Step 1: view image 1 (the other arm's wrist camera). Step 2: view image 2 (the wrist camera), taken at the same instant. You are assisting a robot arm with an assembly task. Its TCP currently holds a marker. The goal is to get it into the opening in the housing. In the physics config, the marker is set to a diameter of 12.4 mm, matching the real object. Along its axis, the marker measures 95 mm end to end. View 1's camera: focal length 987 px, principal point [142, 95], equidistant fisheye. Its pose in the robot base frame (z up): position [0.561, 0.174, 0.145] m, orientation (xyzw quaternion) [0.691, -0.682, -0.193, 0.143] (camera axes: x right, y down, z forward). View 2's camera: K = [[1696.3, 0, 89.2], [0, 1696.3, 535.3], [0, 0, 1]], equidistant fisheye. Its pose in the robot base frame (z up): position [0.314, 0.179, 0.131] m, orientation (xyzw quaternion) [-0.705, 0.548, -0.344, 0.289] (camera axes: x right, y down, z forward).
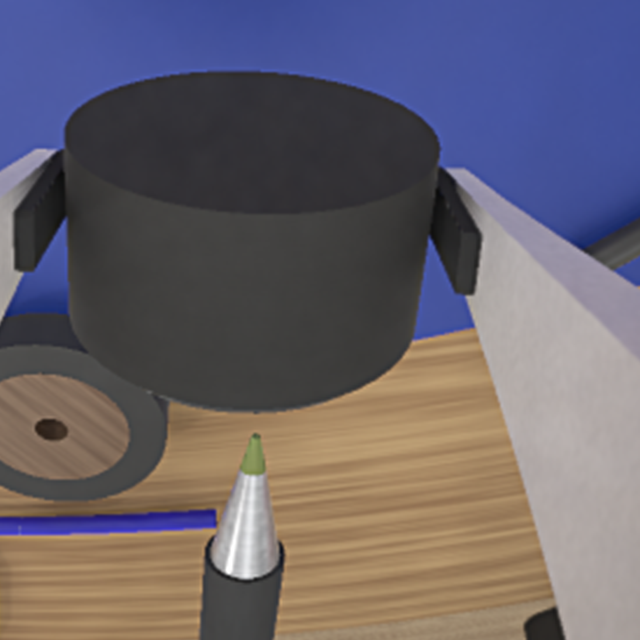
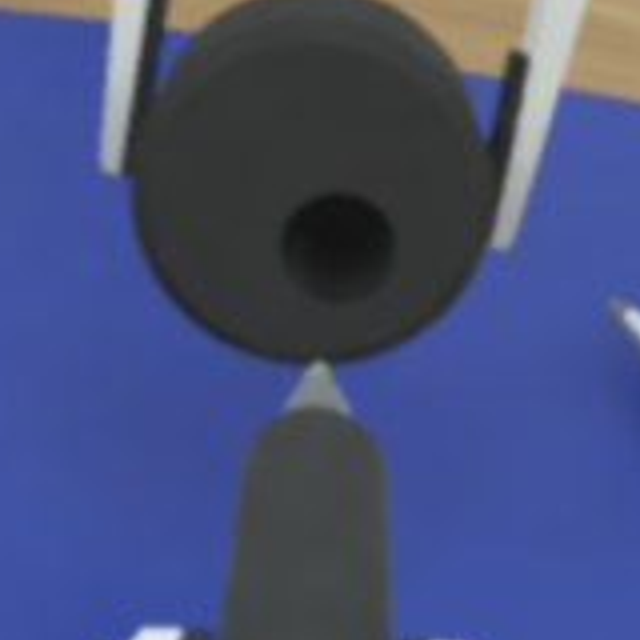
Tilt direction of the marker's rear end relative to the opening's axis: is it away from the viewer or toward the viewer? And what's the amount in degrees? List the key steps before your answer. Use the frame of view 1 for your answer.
Leading end at [255, 436]
30 mm back along its center line: [242, 579]
If it were straight, that would be at [242, 579]
The difference has a component of 0.0 px toward the viewer
At about 4.55 px/mm, that's 0.0 / 4.55 = 0.0 mm
Its rear end leans asin(0.0 / 30) = 0° that way
=> 0°
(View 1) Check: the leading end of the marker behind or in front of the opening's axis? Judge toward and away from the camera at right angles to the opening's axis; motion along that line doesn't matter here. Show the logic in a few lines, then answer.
View 1: leading end at [255, 436], opening at [275, 302]
View 2: leading end at [318, 368], opening at [338, 248]
Let g be the gap along the axis, d the offset away from view 1's camera, and s the offset to the right in view 1
s ≈ -1.1 mm
In view 1 it looks 19.0 mm out along the axis: 0.85 g - 0.52 d = 19.0
In view 2 it looks 11.7 mm out along the axis: 0.31 g + 0.94 d + 0.15 s = 11.7
Solving: g = 25.0 mm, d = 4.4 mm
=> Behind
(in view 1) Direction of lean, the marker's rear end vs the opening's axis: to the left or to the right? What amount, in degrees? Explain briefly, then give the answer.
Leading end at [255, 436]
30 mm back along its center line: [242, 579]
If it were straight, that would be at [242, 579]
The difference has a component of 0.0 px to the right
At about 6.39 px/mm, that's 0.0 / 6.39 = 0.0 mm
Its rear end leans asin(0.0 / 30) = 0° that way
=> 0°
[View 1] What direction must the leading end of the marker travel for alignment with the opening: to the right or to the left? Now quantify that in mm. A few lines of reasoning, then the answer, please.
Leading end at [255, 436], opening at [275, 302]
Gap along the axis ≈ 25.0 mm
Pushed straight in, it lands at [267, 283]
Its miss has a component of 9.1 px to the left
Scale that way ≈ 8.03 px/mm
Offset = 9.1 / 8.03 = 1.1 mm
=> Right, 1.1 mm
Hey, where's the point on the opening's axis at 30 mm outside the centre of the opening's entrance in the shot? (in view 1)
[259, 484]
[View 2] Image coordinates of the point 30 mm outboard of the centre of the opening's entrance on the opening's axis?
[337, 346]
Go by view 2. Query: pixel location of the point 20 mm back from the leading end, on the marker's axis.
[314, 453]
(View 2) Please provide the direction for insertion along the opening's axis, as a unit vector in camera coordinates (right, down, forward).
[0.14, -0.46, 0.88]
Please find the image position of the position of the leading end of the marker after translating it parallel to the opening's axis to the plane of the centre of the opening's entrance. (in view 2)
[322, 284]
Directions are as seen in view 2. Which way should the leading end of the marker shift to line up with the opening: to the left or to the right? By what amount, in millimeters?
Right, 1.7 mm
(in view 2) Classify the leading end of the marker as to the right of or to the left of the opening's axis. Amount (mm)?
Left, 1.7 mm
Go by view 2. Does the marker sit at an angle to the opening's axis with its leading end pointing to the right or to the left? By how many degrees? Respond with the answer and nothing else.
0°
